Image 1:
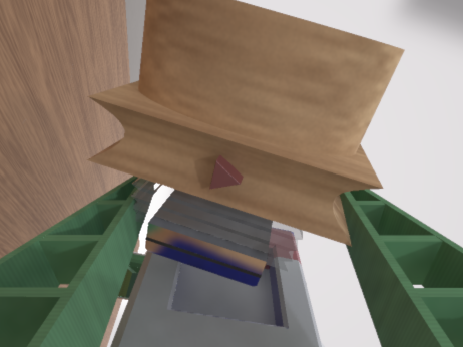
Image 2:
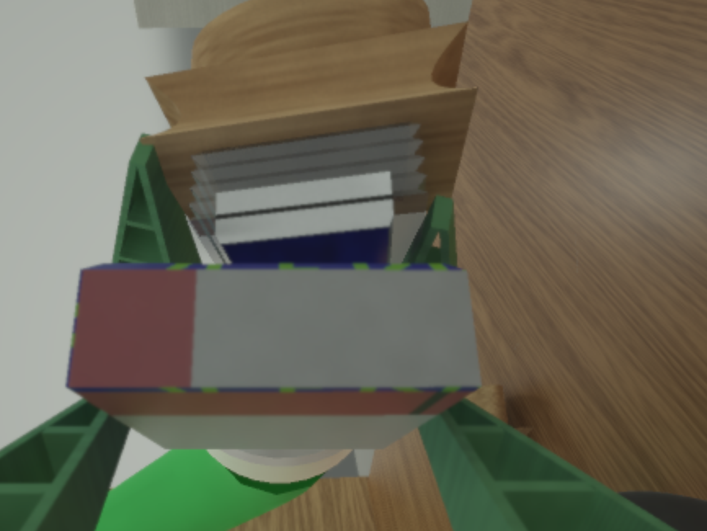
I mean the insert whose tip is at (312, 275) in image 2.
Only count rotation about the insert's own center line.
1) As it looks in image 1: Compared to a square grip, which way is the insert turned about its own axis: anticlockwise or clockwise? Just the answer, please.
clockwise

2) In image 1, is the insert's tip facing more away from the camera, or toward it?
away

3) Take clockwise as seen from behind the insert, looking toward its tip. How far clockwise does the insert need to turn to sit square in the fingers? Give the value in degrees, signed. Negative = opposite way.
-10.8
